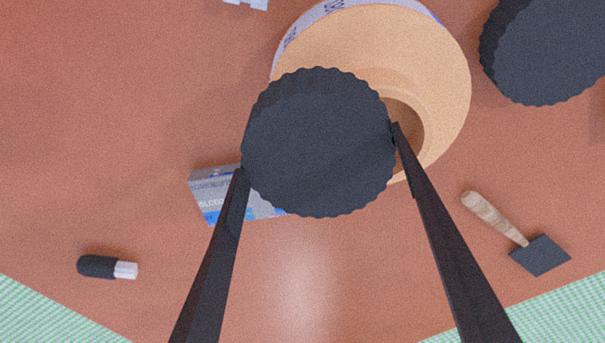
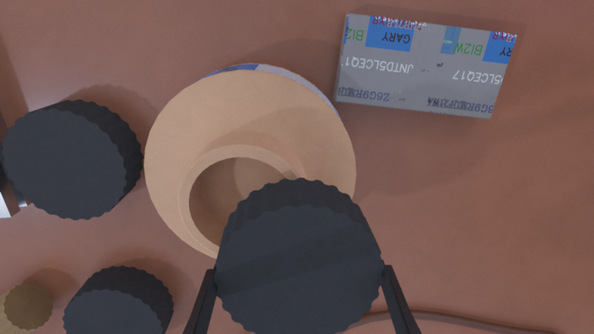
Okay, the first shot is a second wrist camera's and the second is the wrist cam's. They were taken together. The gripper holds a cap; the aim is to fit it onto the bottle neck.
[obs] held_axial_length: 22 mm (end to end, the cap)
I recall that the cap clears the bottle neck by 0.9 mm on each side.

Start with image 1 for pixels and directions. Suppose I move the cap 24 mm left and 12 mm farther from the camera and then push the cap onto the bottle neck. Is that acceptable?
Not yet. That move goes the wrong way. Tilt the cap's rear end 2.7 degrees right, pivoting on its leading end. Shift the cap 24 mm right and 12 mm farther from the camera. Then guide it straight on.
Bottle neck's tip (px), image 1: (374, 141)
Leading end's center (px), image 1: (318, 132)
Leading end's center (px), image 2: (296, 244)
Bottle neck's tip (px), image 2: (243, 207)
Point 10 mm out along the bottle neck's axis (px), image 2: (239, 220)
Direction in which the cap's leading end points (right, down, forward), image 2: [-0.06, -0.37, 0.93]
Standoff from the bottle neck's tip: 5 mm
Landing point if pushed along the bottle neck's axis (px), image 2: (296, 238)
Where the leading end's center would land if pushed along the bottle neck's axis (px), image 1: (318, 127)

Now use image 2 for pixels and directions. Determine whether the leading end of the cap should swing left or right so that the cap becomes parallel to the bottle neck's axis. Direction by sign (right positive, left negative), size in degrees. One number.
2.7
